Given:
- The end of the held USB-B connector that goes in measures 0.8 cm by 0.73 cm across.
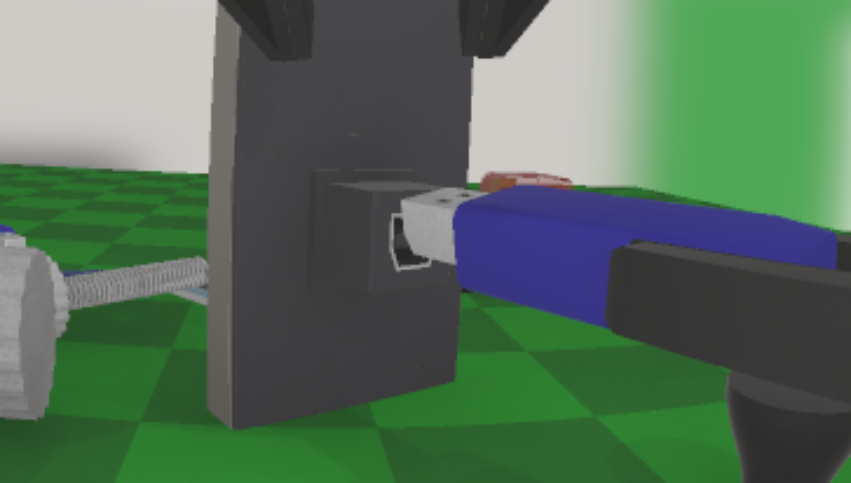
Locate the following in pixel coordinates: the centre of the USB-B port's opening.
(414, 240)

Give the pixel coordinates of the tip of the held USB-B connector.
(426, 220)

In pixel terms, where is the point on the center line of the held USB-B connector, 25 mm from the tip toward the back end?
(581, 252)

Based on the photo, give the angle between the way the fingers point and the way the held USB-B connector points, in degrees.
0°

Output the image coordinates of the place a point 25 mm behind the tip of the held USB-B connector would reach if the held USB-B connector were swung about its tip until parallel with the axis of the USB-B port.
(581, 252)

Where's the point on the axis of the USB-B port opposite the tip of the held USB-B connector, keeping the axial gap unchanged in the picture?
(488, 258)

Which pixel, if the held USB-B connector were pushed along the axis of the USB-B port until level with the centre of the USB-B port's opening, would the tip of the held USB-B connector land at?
(354, 205)

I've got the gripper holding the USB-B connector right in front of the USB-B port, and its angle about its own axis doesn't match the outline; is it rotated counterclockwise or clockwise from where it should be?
It's rotated 10° counterclockwise from where it should be.

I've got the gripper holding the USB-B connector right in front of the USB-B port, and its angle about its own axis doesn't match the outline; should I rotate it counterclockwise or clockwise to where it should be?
Rotate it 10° clockwise.

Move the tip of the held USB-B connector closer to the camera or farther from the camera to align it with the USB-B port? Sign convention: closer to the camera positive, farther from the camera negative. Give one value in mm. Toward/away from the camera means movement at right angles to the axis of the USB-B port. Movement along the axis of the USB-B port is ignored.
-12.9

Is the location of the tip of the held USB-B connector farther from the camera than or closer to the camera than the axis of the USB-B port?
Closer

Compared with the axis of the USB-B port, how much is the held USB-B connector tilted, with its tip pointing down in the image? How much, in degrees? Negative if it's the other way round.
0

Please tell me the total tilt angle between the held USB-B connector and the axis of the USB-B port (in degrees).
0°
